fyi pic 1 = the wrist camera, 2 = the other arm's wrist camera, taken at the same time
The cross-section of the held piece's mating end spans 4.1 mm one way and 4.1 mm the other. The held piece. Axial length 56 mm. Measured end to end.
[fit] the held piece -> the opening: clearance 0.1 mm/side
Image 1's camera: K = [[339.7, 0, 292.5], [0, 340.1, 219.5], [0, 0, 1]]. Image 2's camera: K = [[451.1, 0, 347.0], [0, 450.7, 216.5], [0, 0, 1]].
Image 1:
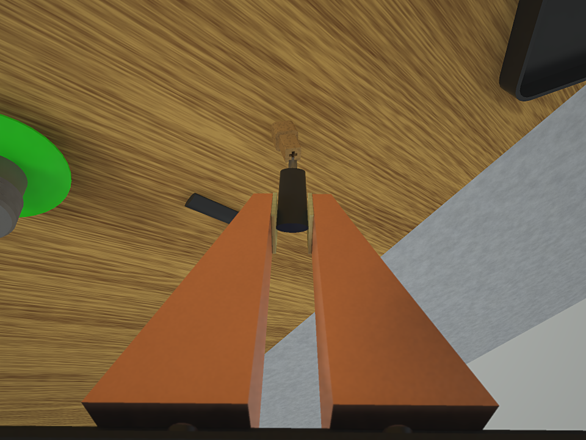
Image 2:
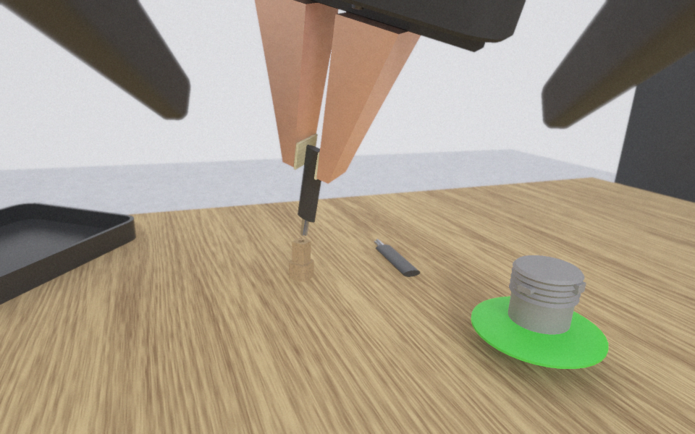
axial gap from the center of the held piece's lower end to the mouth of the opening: 5 mm
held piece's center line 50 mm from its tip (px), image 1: (292, 218)
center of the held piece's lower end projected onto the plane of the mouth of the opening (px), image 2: (303, 241)
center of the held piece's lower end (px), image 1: (292, 161)
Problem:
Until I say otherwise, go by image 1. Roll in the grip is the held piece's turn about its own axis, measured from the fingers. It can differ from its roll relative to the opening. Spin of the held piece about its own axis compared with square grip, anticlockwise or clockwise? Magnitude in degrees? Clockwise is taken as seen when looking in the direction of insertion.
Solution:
Hard to tell from this view: probably between 25° clockwise and 12° anticlockwise. I'd look again from closer, or from another side.
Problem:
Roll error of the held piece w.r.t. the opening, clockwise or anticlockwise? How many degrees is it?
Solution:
Can't tell exactly from this view: somewhere between 10° clockwise and 27° anticlockwise. A closer look or another angle would help.
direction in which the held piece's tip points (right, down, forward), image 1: [0.00, -0.57, 0.82]
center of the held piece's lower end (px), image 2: (303, 234)
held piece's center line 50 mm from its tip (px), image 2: (314, 159)
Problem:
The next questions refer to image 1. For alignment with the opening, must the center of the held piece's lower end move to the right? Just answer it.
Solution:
yes
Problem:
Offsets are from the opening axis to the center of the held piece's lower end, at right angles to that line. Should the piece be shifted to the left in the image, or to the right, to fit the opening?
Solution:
It should be shifted to the right.
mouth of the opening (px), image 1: (293, 155)
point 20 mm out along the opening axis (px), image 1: (304, 179)
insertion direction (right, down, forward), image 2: [-0.04, 0.95, 0.31]
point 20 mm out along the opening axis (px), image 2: (301, 208)
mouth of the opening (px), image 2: (301, 241)
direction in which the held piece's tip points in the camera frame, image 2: [-0.17, 0.80, 0.58]
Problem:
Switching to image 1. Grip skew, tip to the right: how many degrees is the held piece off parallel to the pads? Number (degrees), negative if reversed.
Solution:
0
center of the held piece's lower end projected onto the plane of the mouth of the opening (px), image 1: (290, 155)
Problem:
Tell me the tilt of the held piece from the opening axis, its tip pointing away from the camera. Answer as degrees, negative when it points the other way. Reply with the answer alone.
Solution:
16
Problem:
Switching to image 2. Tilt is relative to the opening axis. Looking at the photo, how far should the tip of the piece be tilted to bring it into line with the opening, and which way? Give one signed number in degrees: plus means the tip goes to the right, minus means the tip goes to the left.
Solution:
6°
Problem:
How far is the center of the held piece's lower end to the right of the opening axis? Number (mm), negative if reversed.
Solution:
1
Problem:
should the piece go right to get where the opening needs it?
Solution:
no
